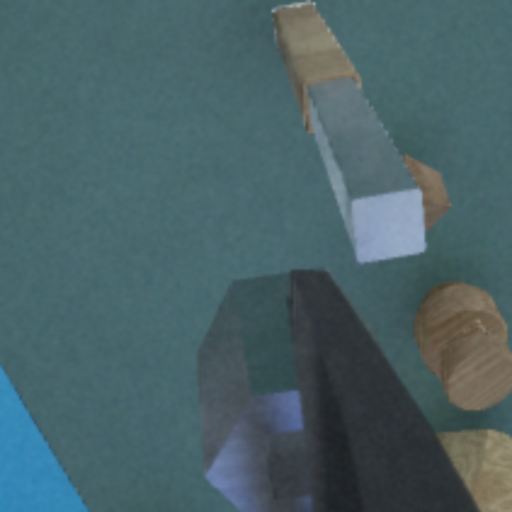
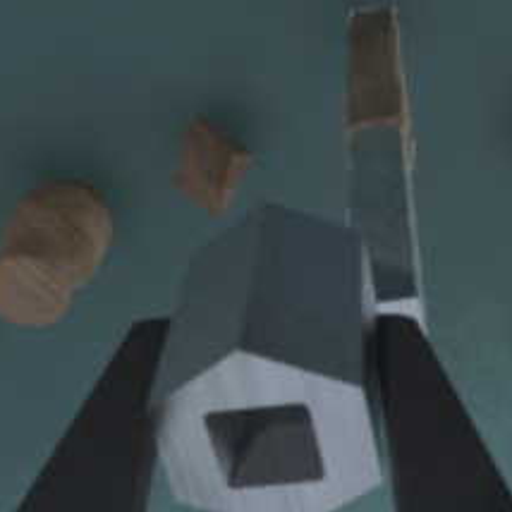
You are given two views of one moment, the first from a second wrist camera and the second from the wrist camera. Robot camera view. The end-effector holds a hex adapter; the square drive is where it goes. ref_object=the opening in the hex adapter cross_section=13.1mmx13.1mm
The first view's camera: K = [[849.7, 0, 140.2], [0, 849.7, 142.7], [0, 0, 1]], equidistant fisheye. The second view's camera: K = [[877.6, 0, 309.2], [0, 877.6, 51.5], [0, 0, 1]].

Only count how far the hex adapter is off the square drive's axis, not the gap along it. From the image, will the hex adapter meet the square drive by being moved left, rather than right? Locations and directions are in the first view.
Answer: No
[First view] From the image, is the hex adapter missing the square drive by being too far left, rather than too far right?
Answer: Yes
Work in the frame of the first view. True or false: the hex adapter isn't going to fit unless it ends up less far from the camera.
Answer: True
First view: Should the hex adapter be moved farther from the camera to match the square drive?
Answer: No
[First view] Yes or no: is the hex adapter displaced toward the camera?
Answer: No
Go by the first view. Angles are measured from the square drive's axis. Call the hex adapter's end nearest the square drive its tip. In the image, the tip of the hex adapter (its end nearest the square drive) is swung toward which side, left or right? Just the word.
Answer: left
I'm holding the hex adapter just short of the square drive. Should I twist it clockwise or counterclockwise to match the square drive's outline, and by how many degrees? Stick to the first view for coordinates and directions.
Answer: Counterclockwise, 2.2 degrees.
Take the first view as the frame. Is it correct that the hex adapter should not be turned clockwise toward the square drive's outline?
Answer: Yes
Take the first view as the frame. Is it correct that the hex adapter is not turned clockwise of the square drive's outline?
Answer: No
